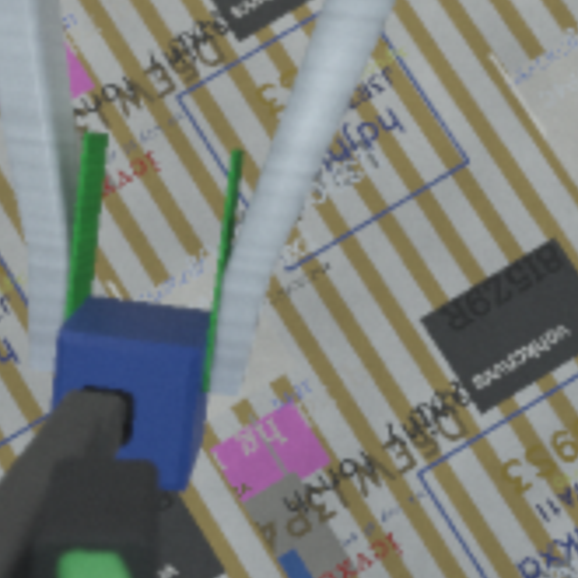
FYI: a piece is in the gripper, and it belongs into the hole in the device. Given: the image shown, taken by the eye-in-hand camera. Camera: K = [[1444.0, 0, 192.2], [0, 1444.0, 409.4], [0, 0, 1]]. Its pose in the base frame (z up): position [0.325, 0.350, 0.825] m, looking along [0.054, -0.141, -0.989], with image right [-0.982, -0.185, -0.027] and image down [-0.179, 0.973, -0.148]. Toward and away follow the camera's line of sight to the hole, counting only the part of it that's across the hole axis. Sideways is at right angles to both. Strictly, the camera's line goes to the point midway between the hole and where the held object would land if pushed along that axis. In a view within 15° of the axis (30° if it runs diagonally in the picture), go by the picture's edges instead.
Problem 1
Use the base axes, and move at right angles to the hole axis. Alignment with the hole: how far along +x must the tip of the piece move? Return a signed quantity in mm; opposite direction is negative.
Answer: +2.3
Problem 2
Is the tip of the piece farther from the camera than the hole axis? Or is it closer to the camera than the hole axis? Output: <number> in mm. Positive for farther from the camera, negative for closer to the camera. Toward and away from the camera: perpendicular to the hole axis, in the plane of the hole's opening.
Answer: -8.4
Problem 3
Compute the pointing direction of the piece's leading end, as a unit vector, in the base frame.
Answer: [0.00, -0.41, -0.91]
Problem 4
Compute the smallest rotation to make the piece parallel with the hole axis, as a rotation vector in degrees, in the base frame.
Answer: [0, 0, 0]
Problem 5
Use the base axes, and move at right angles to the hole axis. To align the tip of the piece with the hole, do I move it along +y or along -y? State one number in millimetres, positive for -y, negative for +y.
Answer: -7.4
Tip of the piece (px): (92, 421)
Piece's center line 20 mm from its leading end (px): (61, 470)
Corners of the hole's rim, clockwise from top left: (77, 383), (137, 391), (131, 449), (72, 441)
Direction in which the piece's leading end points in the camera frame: [0.10, -0.26, 0.96]
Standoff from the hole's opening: 30.0 mm
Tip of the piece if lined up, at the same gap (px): (65, 481)
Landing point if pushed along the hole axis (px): (128, 364)
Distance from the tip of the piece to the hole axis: 8.5 mm
